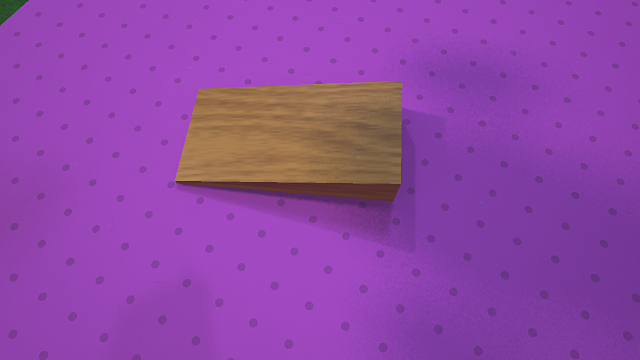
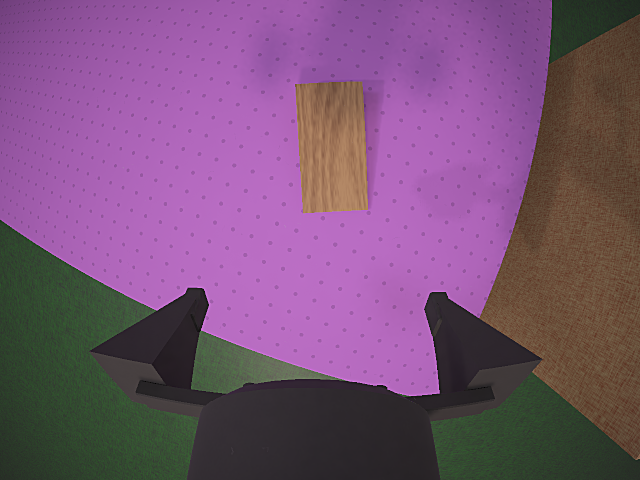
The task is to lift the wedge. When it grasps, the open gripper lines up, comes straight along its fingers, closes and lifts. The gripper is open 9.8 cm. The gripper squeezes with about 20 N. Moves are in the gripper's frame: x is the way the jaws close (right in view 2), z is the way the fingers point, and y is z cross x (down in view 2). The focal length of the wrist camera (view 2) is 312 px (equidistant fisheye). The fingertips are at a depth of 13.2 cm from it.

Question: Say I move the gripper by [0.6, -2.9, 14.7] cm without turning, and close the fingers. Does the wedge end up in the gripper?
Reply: Yes.

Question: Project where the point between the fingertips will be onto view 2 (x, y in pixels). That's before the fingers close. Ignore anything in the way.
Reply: [327, 133]

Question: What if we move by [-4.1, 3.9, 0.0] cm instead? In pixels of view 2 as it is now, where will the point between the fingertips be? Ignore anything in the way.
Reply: [238, 347]

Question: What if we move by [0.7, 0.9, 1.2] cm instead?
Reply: [332, 297]
